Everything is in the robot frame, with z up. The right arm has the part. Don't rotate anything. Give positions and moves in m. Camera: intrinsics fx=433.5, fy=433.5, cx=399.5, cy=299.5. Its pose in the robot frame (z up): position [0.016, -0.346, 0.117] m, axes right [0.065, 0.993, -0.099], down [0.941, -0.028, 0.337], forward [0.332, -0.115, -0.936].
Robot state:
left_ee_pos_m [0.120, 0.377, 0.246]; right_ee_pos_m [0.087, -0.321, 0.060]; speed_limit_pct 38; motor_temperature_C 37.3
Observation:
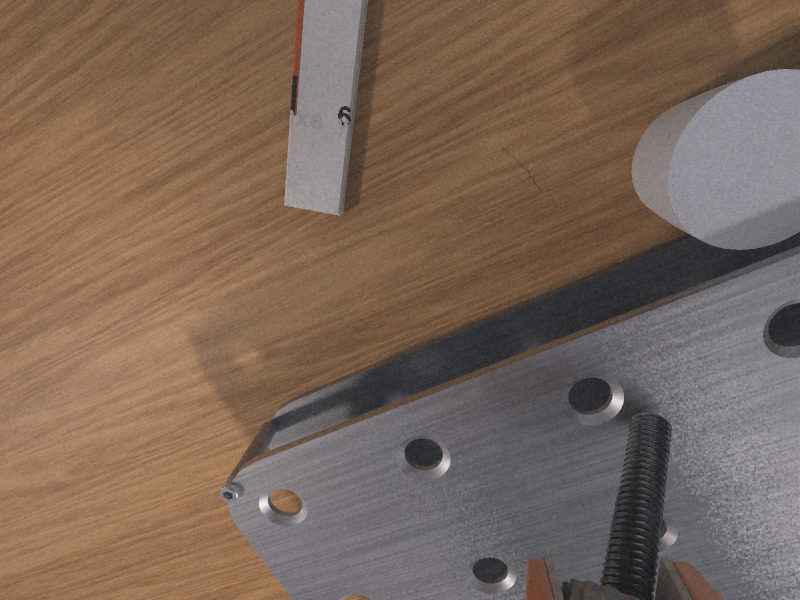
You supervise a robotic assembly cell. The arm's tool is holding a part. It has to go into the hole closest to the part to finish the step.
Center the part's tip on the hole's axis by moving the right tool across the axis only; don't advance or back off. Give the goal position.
[0.082, -0.333, 0.060]

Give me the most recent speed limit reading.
38%
